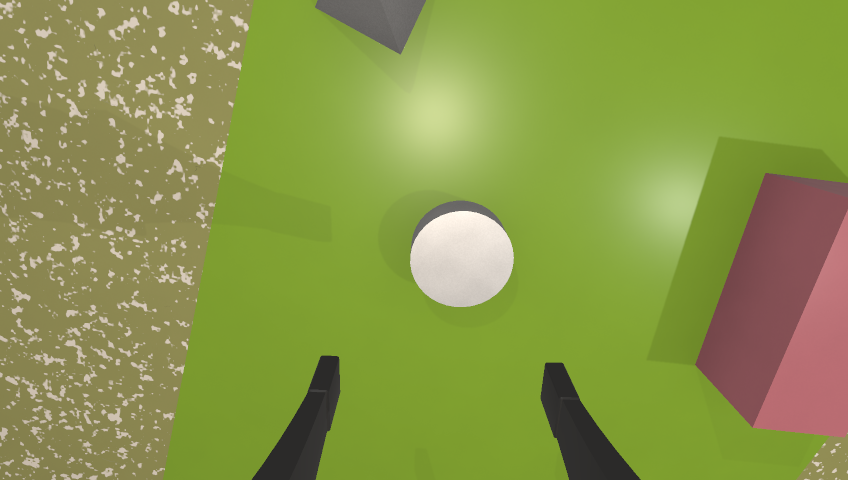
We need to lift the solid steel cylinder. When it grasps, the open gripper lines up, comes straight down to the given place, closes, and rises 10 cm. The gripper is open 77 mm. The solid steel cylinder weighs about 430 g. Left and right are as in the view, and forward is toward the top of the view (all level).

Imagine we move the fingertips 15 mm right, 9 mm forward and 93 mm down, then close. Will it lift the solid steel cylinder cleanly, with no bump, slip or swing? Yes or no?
Yes

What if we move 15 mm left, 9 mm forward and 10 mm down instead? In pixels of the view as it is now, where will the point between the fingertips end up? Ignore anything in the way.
(402, 342)

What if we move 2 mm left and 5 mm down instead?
(434, 370)
